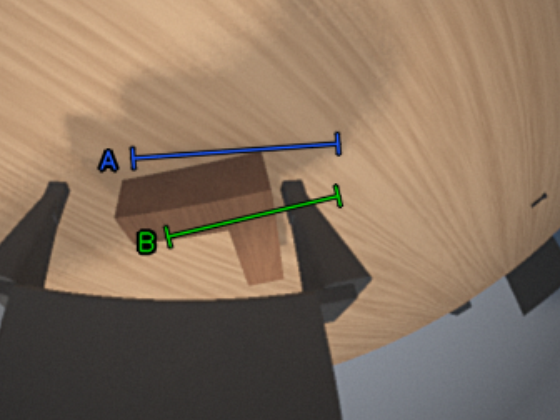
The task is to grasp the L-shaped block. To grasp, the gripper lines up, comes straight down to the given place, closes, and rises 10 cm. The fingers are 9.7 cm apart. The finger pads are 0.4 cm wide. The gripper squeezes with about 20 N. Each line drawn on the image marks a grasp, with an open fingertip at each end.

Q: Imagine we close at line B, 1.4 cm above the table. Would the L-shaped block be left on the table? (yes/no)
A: no
